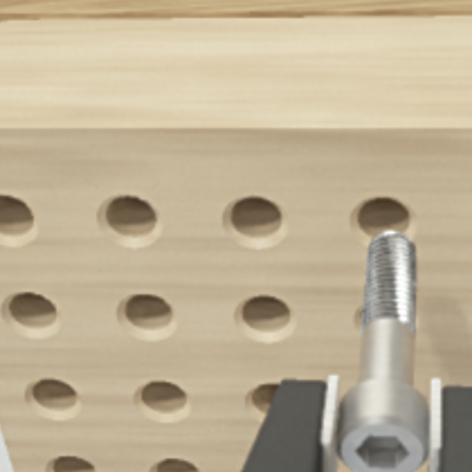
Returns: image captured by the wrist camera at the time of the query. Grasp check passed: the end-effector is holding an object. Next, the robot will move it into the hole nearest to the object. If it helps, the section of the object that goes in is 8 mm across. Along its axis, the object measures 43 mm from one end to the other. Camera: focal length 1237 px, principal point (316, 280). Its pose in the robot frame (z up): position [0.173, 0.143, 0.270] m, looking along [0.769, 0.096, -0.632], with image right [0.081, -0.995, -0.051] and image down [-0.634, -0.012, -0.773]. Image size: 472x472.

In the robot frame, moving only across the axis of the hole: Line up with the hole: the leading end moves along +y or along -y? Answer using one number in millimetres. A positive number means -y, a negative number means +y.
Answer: -2.0
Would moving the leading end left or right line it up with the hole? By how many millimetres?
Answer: Left, 1.7 mm
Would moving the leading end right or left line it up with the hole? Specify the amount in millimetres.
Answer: Left, 1.7 mm
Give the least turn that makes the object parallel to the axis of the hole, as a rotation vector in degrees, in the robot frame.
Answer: [0, 1, 0]
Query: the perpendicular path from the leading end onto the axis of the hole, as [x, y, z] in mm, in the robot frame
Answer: [0.0, 2.0, -4.4]
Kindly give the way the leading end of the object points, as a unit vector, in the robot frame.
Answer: [1.00, 0.00, 0.01]
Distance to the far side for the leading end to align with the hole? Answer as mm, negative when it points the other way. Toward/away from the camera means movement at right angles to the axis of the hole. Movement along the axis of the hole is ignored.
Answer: 4.5
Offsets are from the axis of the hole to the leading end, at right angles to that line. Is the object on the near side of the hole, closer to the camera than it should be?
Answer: Yes
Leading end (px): (392, 249)
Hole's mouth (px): (383, 223)
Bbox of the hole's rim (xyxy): [357, 201, 409, 244]
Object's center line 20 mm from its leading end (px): (388, 335)
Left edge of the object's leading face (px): (367, 248)
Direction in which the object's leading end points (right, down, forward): [0.08, -0.64, 0.76]
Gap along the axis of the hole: 12.7 mm
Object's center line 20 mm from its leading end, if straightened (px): (387, 334)
